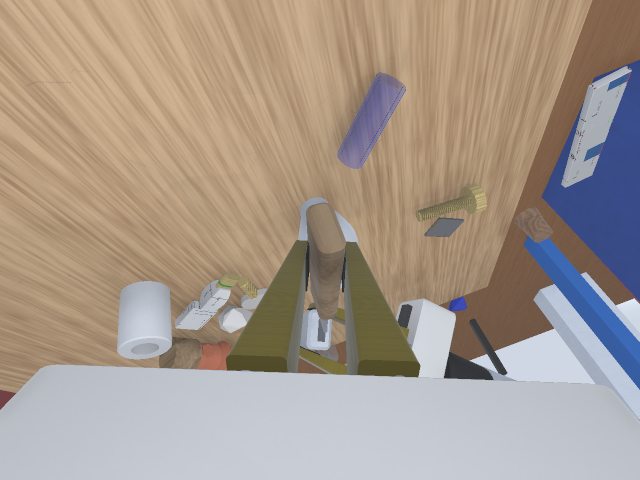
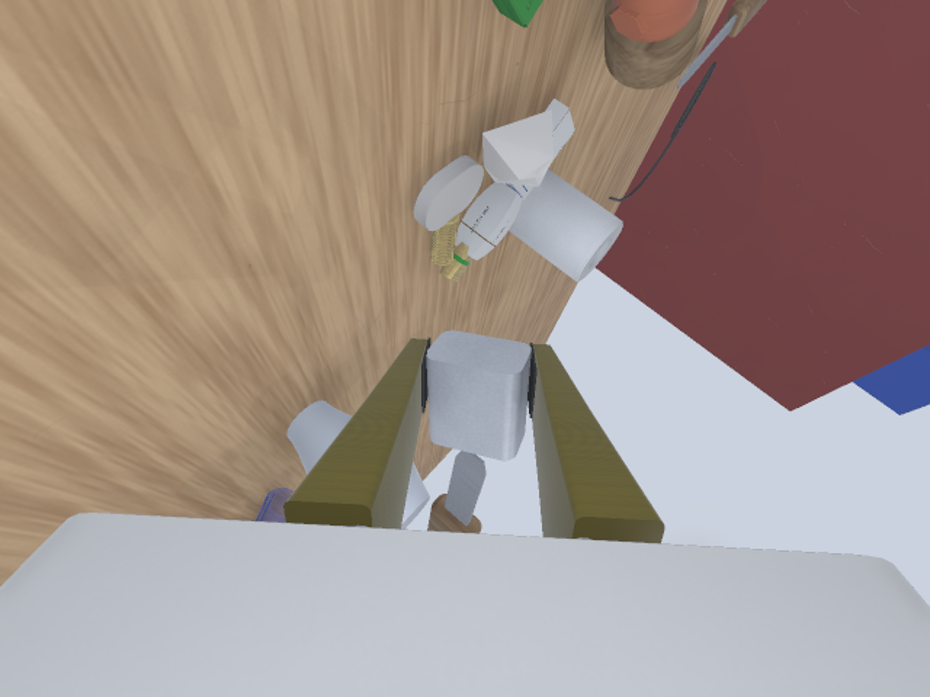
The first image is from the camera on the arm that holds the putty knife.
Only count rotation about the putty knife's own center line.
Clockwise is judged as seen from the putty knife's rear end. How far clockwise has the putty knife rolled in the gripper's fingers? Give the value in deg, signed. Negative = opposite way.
-19

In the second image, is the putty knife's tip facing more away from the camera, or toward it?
Toward

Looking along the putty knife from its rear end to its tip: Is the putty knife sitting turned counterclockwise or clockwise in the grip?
Counterclockwise

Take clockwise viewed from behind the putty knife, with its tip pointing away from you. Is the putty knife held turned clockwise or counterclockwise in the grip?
Counterclockwise

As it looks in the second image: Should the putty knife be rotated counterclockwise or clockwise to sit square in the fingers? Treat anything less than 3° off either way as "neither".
Counterclockwise
